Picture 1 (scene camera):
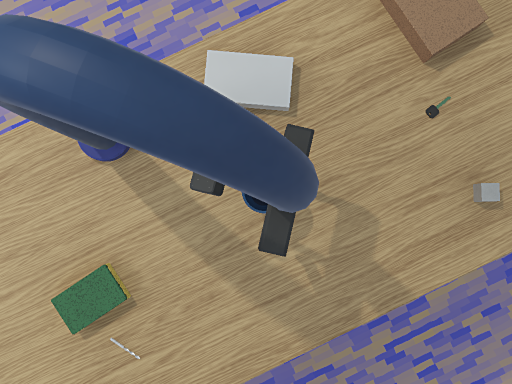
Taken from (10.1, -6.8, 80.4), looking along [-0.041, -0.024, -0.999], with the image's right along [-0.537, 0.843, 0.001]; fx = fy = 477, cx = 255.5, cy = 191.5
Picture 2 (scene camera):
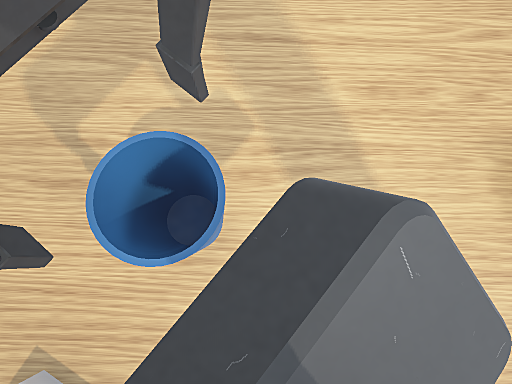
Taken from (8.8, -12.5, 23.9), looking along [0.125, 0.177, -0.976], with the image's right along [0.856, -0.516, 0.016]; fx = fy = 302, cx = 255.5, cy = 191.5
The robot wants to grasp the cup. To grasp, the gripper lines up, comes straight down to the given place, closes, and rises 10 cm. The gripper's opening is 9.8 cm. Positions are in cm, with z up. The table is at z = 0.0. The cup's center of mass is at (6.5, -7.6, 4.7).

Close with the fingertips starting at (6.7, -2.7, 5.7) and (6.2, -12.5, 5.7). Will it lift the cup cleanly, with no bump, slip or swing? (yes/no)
yes
